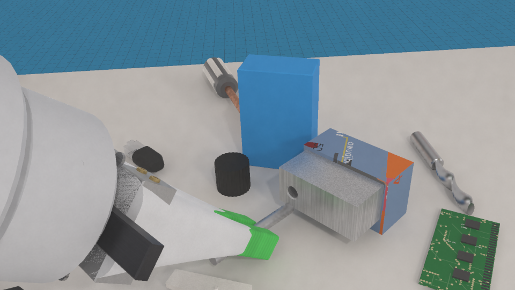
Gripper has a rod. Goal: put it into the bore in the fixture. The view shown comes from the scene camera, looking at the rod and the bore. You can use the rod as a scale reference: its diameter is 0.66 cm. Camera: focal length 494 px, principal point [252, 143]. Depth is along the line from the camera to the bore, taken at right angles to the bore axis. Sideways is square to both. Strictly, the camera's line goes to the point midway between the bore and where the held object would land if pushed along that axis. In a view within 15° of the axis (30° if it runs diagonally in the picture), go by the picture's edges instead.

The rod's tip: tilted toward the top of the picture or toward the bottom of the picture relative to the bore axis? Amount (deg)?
down, 1.5 deg

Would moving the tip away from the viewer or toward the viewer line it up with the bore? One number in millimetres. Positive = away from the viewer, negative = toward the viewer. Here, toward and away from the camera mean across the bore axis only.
-10.1

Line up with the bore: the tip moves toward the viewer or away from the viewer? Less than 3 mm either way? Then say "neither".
toward

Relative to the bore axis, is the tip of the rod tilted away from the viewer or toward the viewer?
away

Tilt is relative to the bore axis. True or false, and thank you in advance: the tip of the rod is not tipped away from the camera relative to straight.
False

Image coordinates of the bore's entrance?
[292, 192]

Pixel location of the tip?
[289, 207]

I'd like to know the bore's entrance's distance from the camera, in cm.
28.7 cm

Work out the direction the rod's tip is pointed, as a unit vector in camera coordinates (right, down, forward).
[0.71, -0.37, 0.60]

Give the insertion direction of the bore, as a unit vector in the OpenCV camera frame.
[0.71, -0.40, 0.58]

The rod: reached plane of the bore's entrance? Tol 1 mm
yes

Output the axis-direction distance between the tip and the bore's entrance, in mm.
0.3 mm

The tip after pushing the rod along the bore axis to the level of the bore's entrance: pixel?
[289, 207]

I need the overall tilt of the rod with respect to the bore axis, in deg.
2.1 deg
